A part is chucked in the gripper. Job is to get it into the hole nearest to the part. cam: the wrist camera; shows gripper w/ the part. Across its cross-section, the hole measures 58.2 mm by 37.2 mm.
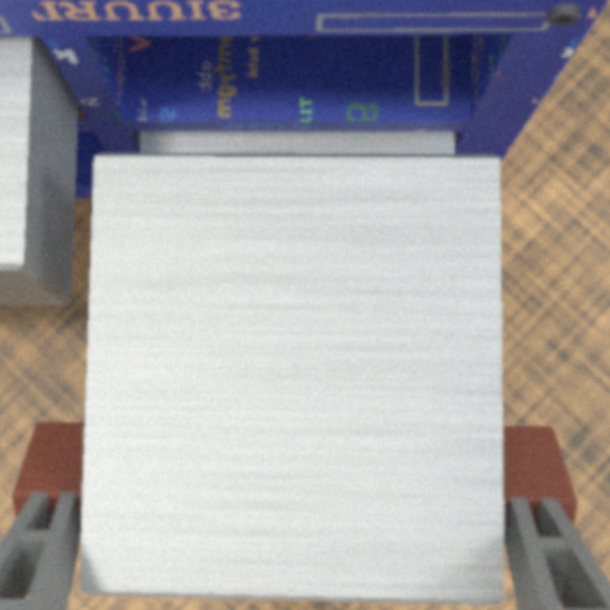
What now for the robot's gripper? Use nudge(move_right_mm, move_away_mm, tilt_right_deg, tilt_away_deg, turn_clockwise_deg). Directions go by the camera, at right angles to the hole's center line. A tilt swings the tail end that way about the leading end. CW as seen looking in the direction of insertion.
nudge(0.1, 0.1, 0, 0, 0)
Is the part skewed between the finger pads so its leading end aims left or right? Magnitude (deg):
0.4 deg right
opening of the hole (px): (296,82)
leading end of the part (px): (295,183)
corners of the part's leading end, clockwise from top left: (101,152), (493,154), (458,210), (133,208)
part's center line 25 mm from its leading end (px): (292,348)
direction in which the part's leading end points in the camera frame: [0.02, -0.99, 0.12]
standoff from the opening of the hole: 15.8 mm
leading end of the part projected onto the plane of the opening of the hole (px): (296,82)
